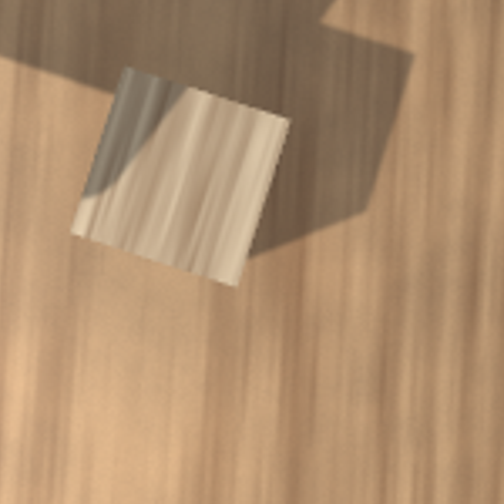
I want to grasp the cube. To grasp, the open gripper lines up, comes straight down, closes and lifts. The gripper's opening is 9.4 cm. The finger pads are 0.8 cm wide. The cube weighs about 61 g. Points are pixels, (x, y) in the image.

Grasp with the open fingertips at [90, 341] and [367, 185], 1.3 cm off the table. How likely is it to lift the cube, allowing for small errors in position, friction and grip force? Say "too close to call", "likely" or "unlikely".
unlikely
